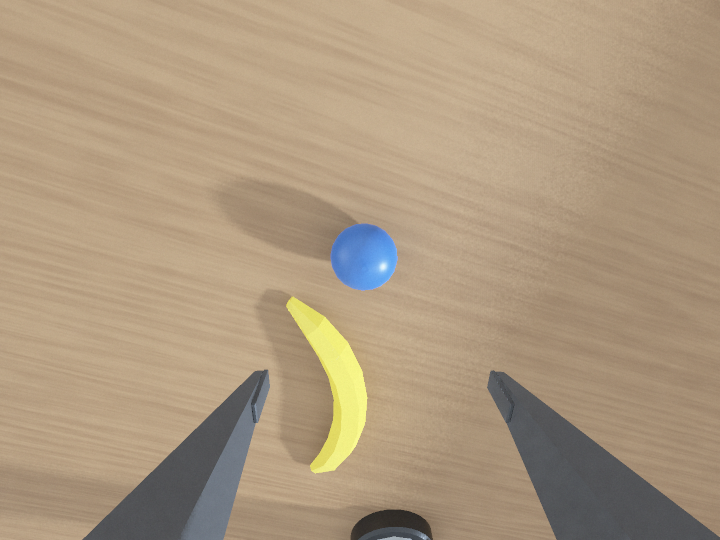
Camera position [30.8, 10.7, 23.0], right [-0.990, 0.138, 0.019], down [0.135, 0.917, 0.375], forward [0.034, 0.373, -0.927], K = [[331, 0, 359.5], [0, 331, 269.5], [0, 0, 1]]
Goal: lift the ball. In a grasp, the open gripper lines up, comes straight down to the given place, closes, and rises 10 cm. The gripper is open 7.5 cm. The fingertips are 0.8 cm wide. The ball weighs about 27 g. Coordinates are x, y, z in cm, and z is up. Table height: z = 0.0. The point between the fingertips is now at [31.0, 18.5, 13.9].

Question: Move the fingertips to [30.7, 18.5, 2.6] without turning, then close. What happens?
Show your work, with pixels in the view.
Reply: Open fingertips: [314, 261] and [428, 262]
Their height above the table: 2.6 cm
Way in: clear.
The fingers overlap it by 1.8 cm from their tips.
Width at the pads: 4.3 cm
Once gripped, the pads press on it about 10° from head-on.
Weight: about 27 g
Center of mass: [363, 257], 0.2 cm horizontally from the middle of where it's gripped
The pads can hold that.
Answer: It's held firmly, and lifts cleanly.

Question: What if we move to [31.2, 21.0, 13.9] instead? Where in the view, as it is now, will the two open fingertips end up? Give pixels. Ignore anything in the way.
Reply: [279, 433] and [481, 433]

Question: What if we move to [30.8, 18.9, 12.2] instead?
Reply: [286, 356] and [476, 357]

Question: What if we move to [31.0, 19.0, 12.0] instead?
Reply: [283, 355] and [469, 356]

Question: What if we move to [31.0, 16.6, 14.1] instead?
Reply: [253, 336] and [491, 337]

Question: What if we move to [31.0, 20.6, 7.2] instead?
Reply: [307, 327] and [442, 327]

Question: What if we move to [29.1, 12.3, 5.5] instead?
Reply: [315, 162] and [463, 165]

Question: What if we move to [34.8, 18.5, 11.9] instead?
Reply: [188, 355] and [375, 356]

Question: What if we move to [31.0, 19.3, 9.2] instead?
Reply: [296, 326] and [451, 328]
